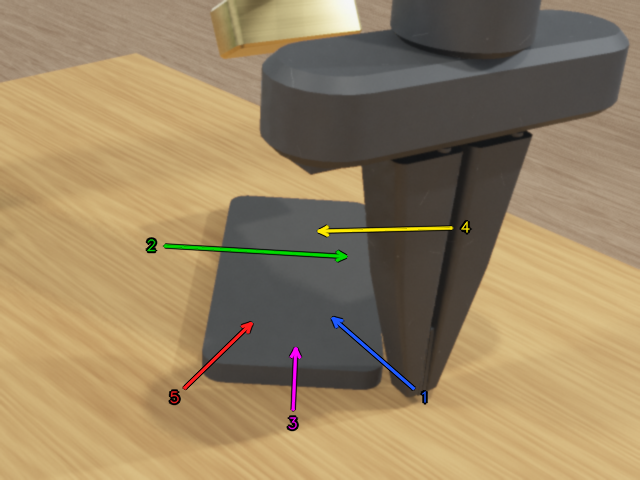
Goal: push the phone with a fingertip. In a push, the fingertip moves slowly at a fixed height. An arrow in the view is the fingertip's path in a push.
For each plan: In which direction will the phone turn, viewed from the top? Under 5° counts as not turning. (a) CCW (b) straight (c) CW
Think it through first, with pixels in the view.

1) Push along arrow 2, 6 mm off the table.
Center of mass: [296, 279]
Path: [165, 245] to [345, 256]
Looking along the push, its line passes 24 mm left of the center of mass.
Pushing on the left turns it clockwise.
Answer: c
